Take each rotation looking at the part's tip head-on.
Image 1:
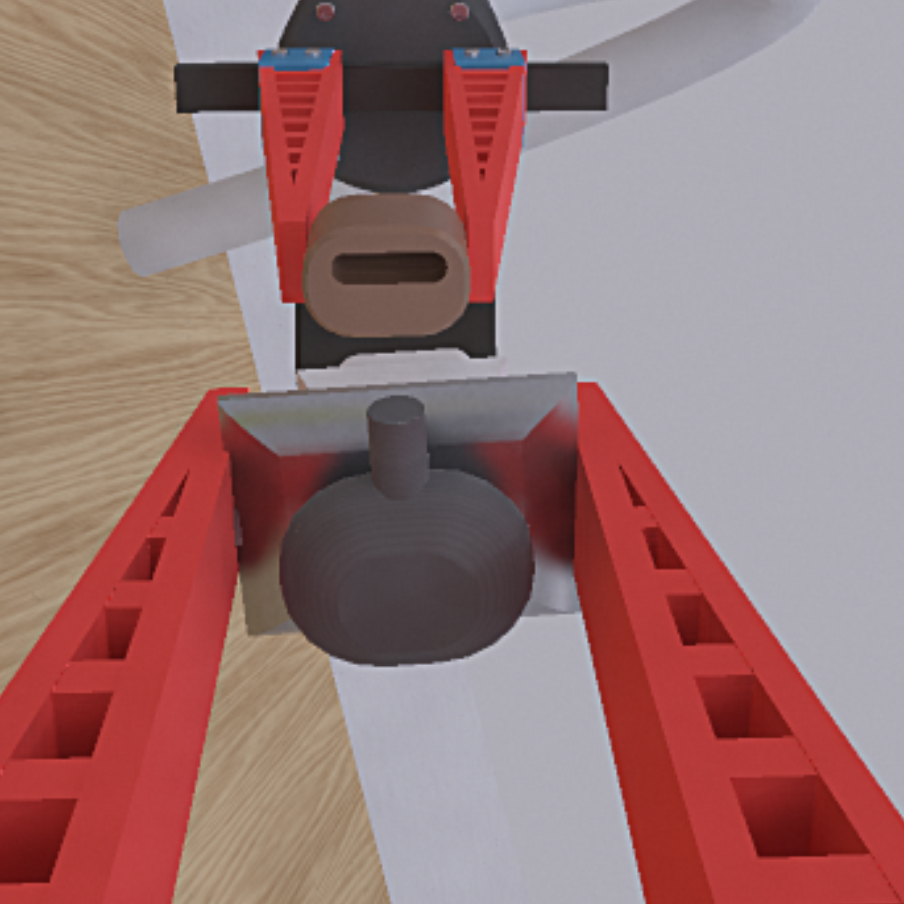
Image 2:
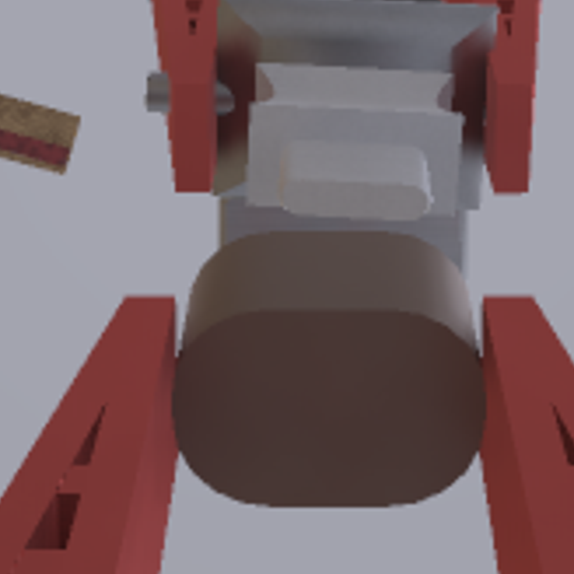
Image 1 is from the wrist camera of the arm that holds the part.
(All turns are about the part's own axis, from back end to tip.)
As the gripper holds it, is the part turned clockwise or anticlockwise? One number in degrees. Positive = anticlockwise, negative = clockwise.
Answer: -3
